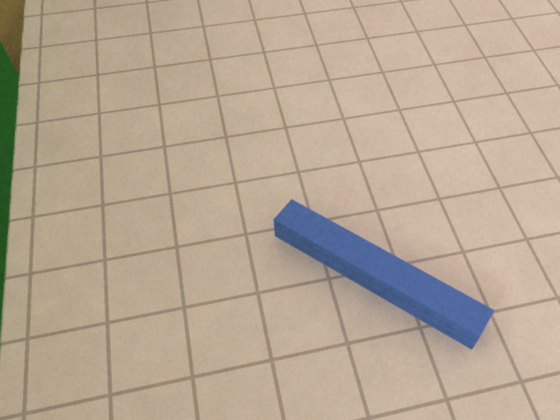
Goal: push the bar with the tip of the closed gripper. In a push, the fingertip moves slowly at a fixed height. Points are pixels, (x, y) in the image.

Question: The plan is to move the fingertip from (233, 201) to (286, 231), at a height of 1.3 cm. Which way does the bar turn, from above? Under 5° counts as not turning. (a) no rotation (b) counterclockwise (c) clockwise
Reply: a
